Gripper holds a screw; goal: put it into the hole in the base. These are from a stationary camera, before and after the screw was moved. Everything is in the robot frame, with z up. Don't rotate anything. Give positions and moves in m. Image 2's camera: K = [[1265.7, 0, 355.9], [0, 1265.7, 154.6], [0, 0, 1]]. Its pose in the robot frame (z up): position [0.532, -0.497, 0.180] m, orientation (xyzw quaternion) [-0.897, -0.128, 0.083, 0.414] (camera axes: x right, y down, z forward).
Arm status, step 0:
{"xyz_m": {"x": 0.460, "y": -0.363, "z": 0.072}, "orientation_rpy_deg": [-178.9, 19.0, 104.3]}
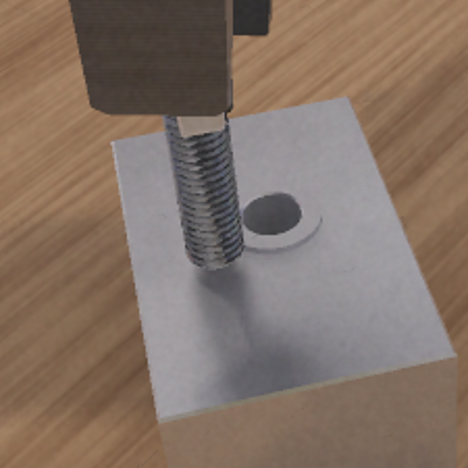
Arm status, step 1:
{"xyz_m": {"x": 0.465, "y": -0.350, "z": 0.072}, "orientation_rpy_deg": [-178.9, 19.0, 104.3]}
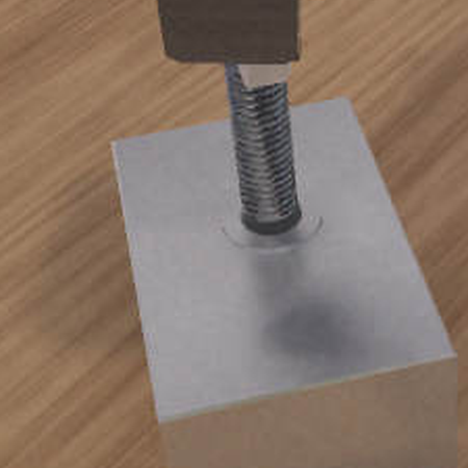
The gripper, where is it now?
{"x": 0.465, "y": -0.350, "z": 0.072}
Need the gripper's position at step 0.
{"x": 0.460, "y": -0.363, "z": 0.072}
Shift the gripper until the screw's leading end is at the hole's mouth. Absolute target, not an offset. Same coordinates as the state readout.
{"x": 0.465, "y": -0.350, "z": 0.070}
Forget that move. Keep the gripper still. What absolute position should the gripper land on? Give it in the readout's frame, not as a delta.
{"x": 0.465, "y": -0.350, "z": 0.072}
